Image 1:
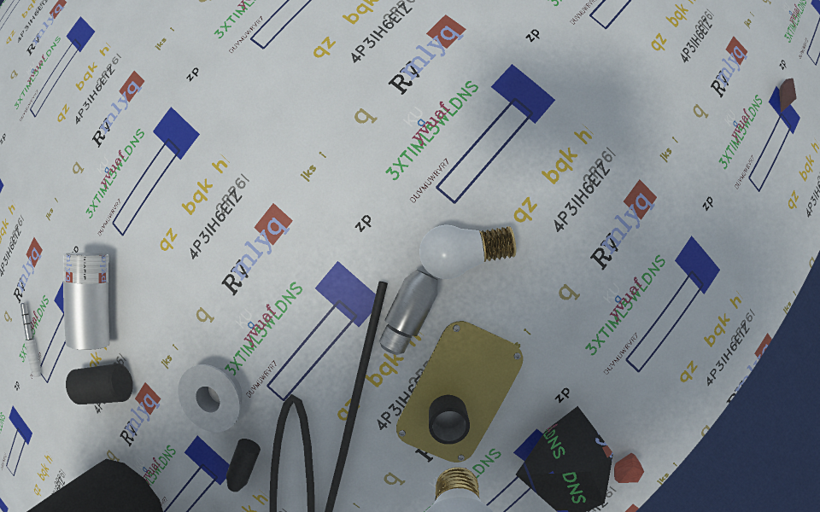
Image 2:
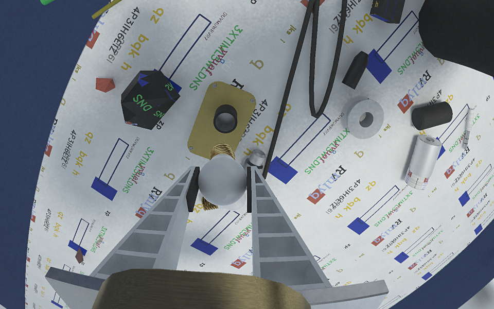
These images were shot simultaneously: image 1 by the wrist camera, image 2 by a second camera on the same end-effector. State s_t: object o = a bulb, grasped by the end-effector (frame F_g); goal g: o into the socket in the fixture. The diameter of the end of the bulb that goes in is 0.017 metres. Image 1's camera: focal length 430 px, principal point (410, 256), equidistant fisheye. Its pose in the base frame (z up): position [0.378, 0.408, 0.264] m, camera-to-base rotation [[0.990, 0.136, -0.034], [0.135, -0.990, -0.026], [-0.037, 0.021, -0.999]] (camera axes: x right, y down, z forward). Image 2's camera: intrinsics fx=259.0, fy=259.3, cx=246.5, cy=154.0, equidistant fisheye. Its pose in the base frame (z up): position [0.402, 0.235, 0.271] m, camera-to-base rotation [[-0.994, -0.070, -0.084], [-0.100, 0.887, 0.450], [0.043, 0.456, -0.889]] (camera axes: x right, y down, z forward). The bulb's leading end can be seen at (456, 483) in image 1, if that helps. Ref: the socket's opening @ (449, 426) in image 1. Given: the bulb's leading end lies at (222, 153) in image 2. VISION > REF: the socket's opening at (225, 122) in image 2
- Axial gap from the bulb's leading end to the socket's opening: 6.1 cm
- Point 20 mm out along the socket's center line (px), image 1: (451, 442)
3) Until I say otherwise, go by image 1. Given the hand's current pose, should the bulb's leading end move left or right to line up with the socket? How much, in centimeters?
0.0 cm
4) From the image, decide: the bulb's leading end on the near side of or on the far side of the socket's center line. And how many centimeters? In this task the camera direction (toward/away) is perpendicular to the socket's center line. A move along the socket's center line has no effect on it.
Near side, 0.1 cm
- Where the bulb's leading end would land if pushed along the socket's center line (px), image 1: (449, 424)
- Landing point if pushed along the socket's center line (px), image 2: (225, 123)
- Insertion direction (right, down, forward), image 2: [-0.04, -0.46, 0.89]
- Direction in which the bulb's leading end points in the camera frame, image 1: [0.08, -0.02, 1.00]
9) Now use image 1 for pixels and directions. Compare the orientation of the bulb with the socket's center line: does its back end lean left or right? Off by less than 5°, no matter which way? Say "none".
none
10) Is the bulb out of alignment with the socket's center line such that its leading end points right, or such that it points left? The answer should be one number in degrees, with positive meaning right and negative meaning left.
3
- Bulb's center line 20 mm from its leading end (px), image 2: (222, 168)
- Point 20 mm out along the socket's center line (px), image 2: (224, 130)
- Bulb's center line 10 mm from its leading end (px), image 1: (457, 496)
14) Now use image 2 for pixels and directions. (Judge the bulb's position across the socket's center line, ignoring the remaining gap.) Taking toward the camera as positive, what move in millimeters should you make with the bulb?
1 mm
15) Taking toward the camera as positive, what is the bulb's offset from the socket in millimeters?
-1 mm
